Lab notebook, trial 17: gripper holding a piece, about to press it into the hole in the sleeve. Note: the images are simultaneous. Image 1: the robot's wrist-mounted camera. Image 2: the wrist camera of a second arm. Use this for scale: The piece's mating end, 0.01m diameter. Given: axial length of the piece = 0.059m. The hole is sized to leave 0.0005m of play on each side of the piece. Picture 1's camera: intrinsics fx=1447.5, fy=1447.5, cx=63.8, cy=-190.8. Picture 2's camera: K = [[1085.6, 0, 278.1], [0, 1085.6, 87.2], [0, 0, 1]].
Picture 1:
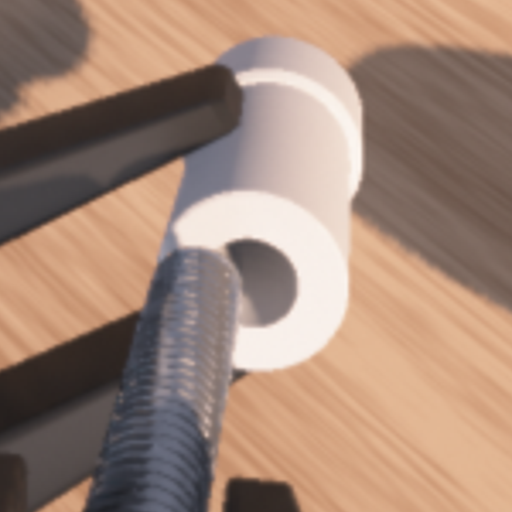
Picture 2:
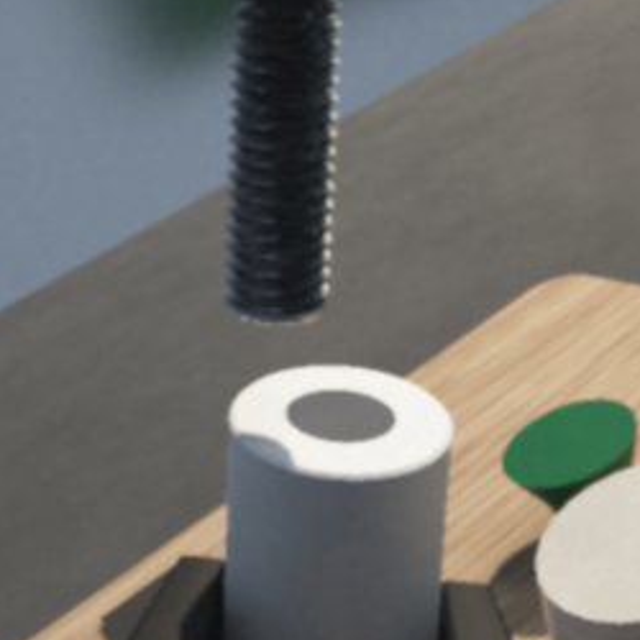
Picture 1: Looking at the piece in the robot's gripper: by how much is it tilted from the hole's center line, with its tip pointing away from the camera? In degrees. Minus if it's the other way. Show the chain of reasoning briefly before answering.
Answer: If it were straight, the piece would be seen about 28° from end-on
It's seen about 28° from end-on
Its tail end leans 28 - 28 = 0°
=> 0
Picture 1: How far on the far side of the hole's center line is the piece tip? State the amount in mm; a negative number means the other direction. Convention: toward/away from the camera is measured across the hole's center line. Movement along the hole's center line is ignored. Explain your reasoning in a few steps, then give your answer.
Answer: Picture 1: tip at (198, 287), hole at (250, 283)
Picture 2: tip at (275, 305), hole at (340, 414)
Let g be the gap along the axis, d the offset away from picture 1's camera, and s the offset to the right in picture 1
s ≈ -5.5 mm
In picture 1 it looks 1.5 mm out along the axis: 0.46 g + 0.89 d + 0.03 s = 1.5
In picture 2 it looks 9.4 mm out along the axis: 0.88 g - 0.3 d + 0.36 s = 9.4
Solving: g = 11.5 mm, d = -4.1 mm
=> -4.1
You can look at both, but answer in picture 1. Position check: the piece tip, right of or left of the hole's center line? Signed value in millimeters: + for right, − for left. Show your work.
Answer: Tip at (198, 287), hole at (250, 283)
Gap along the axis ≈ 11.5 mm
Pushed straight in, it lands at (209, 238)
Its miss has a component of 48.9 px left
Scale that way ≈ 8.97 px/mm
Offset = 48.9 / 8.97 = 5.5 mm
=> -5.5
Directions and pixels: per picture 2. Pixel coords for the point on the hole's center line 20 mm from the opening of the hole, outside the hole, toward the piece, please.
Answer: (350, 218)
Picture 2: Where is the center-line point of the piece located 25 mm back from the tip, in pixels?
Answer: (285, 44)
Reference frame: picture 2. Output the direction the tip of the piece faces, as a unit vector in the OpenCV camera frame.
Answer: [-0.04, 0.98, 0.20]
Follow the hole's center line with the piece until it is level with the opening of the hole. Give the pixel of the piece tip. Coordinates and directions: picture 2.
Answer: (271, 417)
